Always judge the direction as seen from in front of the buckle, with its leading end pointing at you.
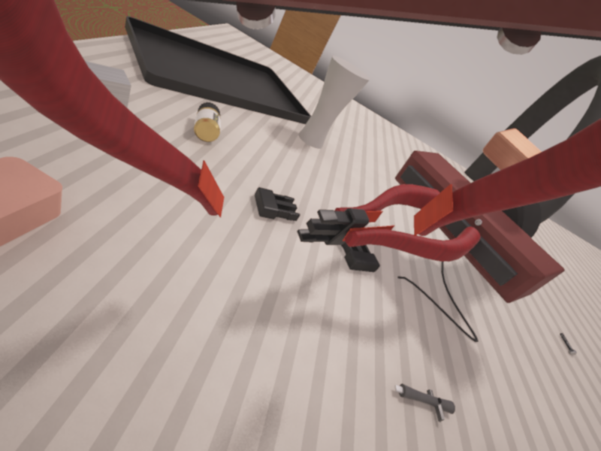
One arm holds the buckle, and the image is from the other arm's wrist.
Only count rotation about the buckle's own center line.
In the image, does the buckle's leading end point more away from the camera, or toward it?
Toward
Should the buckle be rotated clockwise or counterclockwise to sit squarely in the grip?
Counterclockwise
